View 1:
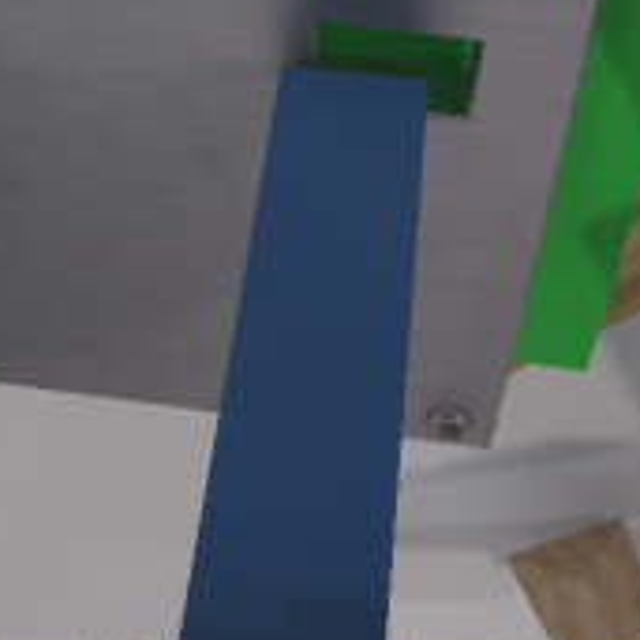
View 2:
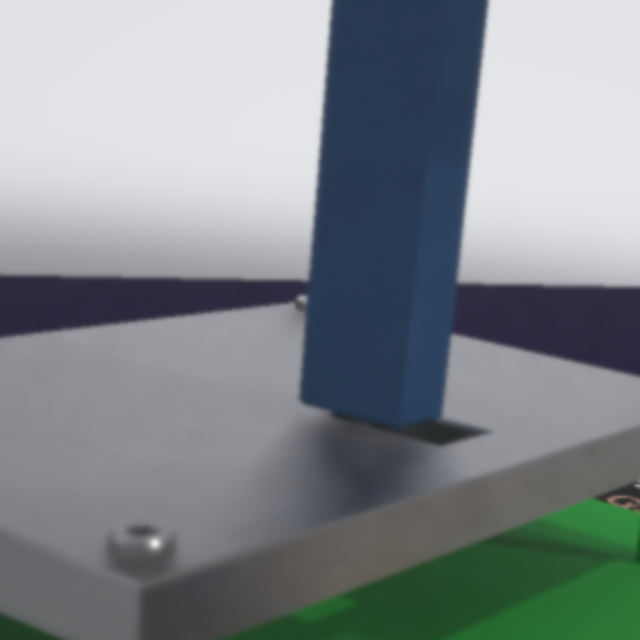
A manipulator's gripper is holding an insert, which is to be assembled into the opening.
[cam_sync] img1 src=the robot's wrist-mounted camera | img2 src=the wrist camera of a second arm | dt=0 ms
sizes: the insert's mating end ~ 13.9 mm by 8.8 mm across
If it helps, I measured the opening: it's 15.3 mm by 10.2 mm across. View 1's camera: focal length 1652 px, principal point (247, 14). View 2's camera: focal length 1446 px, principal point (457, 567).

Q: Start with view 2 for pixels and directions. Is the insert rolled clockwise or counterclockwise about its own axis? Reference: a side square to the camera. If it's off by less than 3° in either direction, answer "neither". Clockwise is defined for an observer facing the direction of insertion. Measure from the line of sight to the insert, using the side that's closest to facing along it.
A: clockwise
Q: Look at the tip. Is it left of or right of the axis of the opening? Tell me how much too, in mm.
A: 5 mm left
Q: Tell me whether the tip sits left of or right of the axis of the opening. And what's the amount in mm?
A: 5 mm left
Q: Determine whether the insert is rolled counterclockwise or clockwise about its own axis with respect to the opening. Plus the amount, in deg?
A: 2° counterclockwise
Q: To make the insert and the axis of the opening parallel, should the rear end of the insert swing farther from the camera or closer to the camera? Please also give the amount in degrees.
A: 1° closer
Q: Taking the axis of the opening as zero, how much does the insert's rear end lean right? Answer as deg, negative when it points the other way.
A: 1
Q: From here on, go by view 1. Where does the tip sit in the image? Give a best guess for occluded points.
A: (353, 103)
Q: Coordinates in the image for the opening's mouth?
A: (391, 73)
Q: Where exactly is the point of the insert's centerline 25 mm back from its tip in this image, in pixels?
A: (327, 304)
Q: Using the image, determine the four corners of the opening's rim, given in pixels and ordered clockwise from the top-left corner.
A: (315, 24), (479, 43), (465, 120), (308, 101)
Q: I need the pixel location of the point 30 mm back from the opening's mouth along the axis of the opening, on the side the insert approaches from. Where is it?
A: (367, 326)
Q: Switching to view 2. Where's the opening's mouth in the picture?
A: (410, 423)
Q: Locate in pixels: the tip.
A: (370, 412)
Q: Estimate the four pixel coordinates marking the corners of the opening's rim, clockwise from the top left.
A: (331, 415), (384, 403), (489, 431), (439, 445)
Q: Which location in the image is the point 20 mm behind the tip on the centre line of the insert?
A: (387, 235)
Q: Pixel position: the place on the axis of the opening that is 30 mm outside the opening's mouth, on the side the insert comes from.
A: (435, 155)
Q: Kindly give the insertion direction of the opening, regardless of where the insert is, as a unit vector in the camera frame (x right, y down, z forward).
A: [-0.10, 0.94, 0.33]
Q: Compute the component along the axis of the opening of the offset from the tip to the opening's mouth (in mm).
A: 1
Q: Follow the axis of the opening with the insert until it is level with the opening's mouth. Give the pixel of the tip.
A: (369, 421)
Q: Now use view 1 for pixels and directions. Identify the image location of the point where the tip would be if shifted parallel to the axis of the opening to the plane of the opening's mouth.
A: (354, 95)
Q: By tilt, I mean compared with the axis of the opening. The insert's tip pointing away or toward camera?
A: away
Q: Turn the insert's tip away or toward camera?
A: toward
